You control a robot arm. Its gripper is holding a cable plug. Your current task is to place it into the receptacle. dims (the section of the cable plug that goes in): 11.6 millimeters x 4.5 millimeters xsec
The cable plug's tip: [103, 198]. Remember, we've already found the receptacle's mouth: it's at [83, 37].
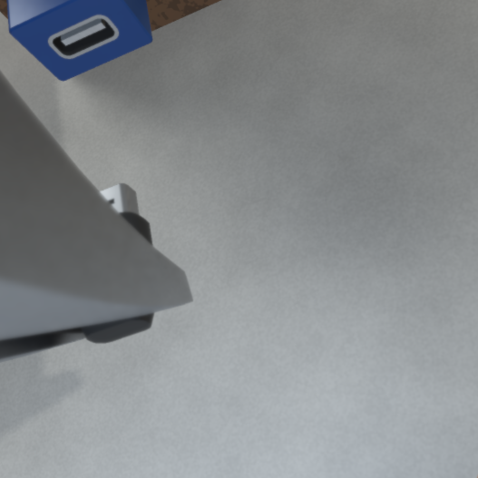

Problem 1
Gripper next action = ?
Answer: It's lined up and straight, so push it straight in.
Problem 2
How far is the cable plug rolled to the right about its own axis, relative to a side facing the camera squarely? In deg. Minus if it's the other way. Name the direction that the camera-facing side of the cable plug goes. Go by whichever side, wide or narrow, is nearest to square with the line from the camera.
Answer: -31.7
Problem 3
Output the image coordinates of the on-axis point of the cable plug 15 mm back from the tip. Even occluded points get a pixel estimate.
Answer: [111, 273]
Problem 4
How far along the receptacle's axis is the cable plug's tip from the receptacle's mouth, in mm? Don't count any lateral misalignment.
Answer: 37 mm
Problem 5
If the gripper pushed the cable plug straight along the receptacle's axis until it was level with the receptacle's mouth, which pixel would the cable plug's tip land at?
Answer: [83, 37]
